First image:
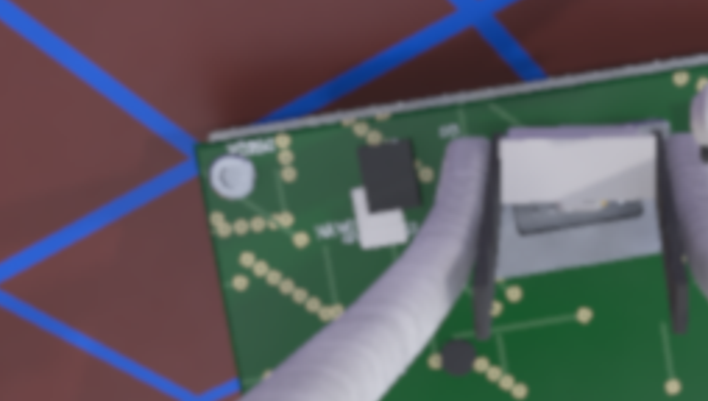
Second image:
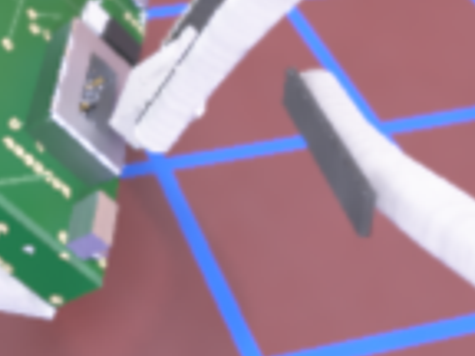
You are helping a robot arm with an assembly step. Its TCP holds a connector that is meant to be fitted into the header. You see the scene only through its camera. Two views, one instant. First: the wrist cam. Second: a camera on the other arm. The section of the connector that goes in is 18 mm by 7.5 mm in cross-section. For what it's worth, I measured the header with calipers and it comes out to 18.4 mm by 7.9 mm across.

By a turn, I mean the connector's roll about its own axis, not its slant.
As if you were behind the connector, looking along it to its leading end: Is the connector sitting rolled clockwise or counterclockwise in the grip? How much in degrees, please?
0°
